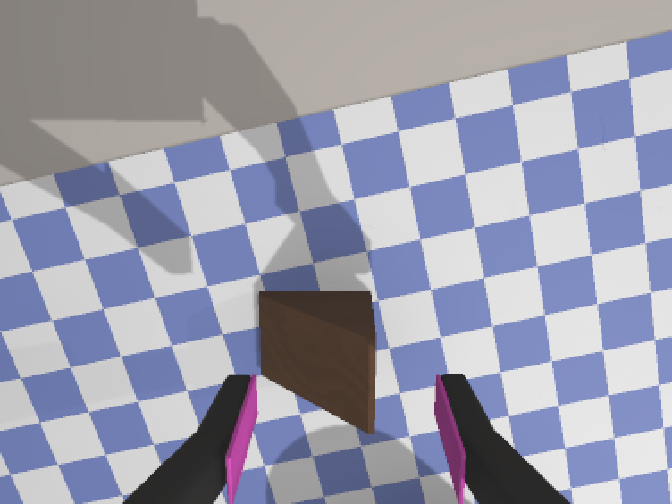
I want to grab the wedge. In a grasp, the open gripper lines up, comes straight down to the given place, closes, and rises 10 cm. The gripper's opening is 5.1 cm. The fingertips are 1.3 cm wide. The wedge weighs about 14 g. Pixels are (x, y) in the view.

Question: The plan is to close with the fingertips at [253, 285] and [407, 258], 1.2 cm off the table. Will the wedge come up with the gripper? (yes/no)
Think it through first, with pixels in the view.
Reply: Way in: clear.
Between the pads: nothing. They close 0.3 cm to the side of it.
Answer: no
